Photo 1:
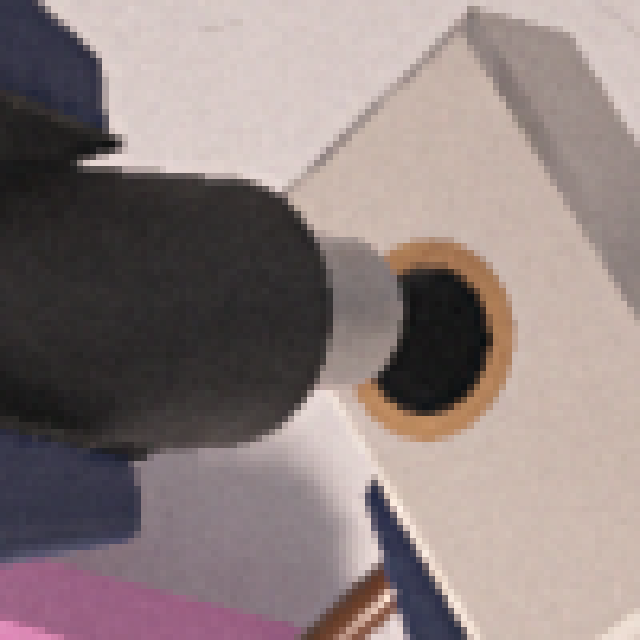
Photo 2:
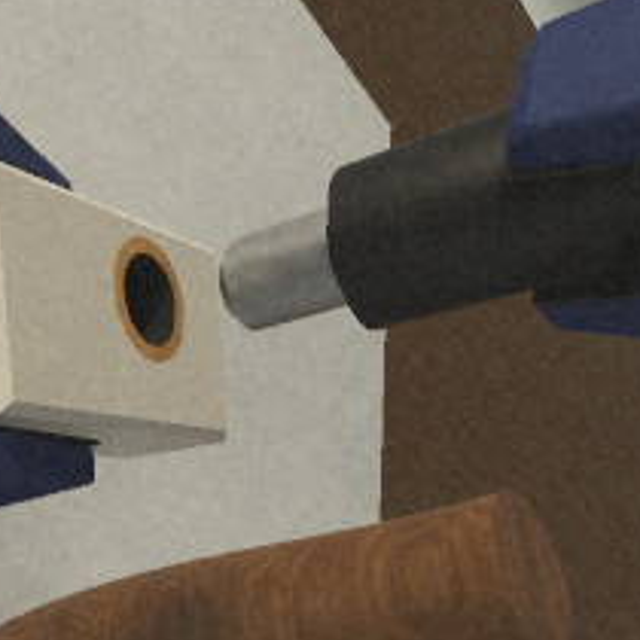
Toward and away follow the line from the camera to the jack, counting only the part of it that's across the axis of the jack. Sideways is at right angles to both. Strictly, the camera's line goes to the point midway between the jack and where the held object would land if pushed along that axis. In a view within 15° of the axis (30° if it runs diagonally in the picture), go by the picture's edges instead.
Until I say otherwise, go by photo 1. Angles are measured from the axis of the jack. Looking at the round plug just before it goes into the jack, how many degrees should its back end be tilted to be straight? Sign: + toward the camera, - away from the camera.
+2°

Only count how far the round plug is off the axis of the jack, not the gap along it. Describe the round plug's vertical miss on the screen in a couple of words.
Too far up

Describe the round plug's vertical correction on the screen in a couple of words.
Move it down

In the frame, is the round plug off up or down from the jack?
up
